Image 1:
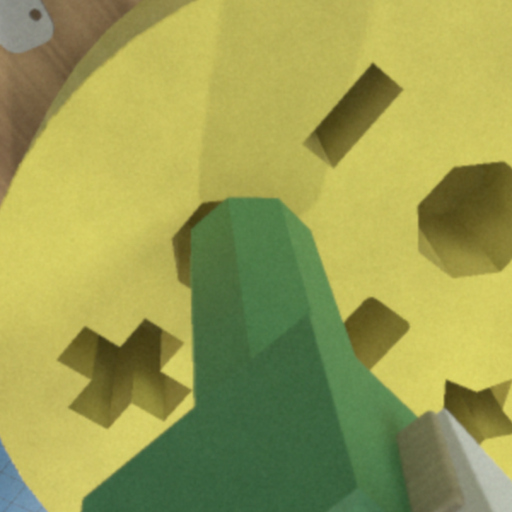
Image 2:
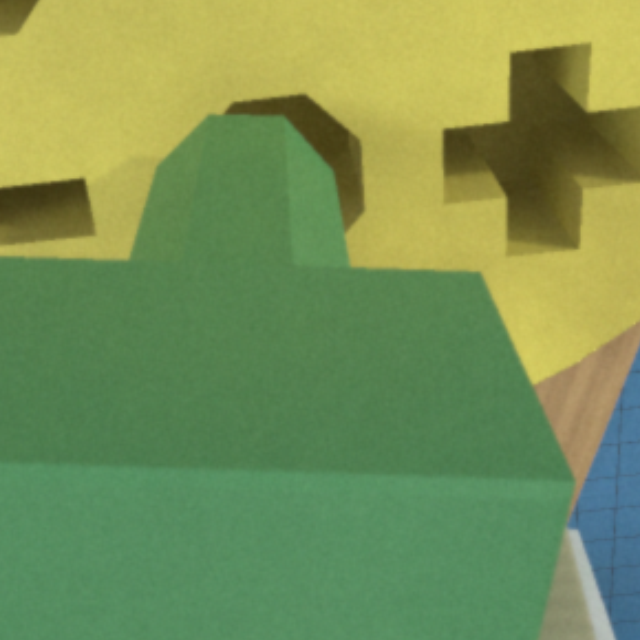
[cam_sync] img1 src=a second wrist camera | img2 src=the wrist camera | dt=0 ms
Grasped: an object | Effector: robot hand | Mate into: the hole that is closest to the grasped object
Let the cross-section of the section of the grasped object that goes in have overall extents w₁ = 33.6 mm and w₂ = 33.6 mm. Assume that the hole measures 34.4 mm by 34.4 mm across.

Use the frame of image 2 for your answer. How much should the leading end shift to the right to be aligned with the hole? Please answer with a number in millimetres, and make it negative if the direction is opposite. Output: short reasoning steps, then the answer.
Leading end at [244, 204], hole at [277, 185]
Gap along the axis ≈ 10.2 mm
Pushed straight in, it lands at [244, 188]
Its miss has a component of 32.7 px to the left
Scale that way ≈ 4.96 px/mm
Offset = 32.7 / 4.96 = 6.6 mm
So: 6.6

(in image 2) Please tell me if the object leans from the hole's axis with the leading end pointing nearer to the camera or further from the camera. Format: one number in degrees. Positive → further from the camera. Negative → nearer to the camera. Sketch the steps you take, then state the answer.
If it were straight, the object would be seen about 18° from end-on
It's seen about 18° from end-on
Its tail end leans 18 - 18 = 0°
So: 0
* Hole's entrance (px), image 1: [233, 253]
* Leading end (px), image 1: [250, 252]
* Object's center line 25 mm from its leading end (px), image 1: [258, 295]
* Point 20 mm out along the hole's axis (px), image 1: [237, 284]
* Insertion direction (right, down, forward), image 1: [-0.14, -0.42, 0.90]
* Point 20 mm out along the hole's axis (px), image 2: [278, 219]
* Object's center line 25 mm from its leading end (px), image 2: [241, 251]
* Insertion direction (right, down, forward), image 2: [0.02, -0.55, 0.84]
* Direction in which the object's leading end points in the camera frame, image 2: [0.02, -0.55, 0.84]
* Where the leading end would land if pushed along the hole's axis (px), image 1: [248, 237]

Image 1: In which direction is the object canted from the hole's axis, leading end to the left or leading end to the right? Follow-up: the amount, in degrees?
0°

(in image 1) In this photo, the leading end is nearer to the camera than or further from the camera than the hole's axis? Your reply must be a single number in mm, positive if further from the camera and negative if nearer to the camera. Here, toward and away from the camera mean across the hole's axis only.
-4.3
